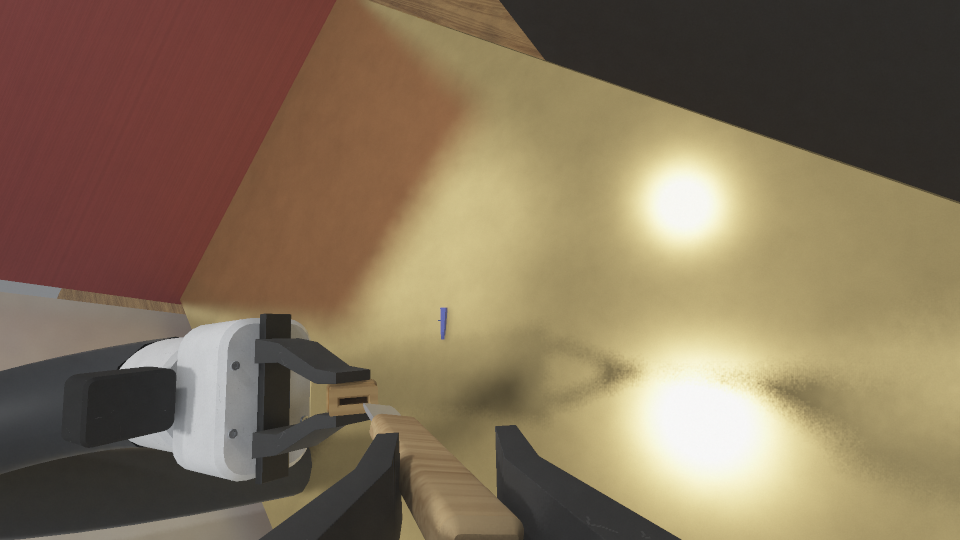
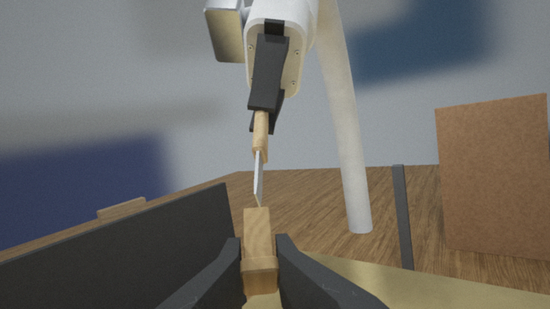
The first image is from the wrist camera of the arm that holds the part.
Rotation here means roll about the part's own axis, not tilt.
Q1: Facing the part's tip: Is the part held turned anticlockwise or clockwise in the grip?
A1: anticlockwise

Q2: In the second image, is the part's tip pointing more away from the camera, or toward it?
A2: toward
